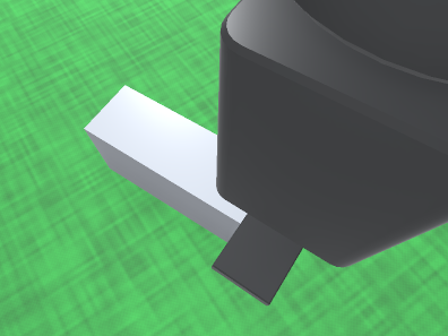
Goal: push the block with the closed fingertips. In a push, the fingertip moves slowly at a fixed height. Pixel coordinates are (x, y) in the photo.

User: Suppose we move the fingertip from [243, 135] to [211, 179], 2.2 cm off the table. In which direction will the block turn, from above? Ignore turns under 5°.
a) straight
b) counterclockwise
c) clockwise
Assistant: c
